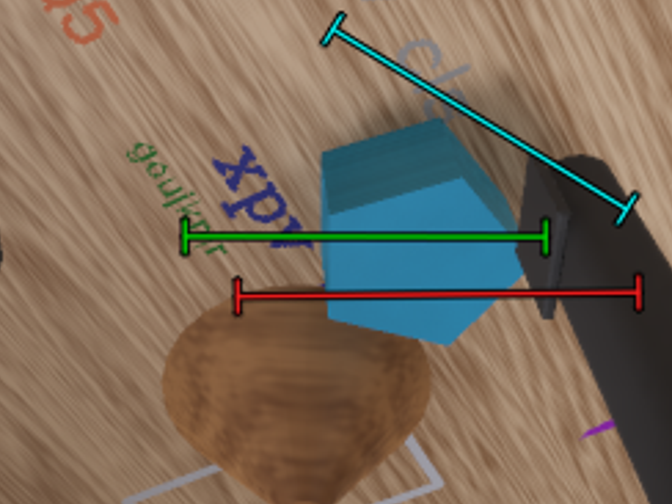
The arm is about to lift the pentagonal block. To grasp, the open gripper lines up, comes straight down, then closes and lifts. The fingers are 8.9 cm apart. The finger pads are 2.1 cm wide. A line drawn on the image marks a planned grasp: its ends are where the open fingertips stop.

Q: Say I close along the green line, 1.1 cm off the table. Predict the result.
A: It's held firmly, and lifts cleanly.
